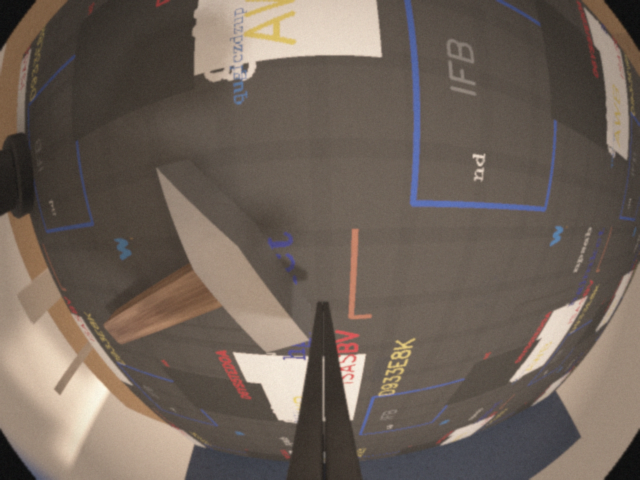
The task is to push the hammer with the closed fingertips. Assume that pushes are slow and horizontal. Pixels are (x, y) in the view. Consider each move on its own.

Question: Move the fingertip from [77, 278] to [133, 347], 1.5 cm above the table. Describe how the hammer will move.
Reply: It slides, and turns counterclockwise by about 15° (seen from above).

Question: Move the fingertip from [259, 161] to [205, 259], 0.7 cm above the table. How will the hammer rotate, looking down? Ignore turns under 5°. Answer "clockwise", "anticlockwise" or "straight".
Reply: anticlockwise

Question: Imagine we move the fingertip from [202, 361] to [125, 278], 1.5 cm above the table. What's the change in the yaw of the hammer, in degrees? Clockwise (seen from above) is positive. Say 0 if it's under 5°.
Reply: 28
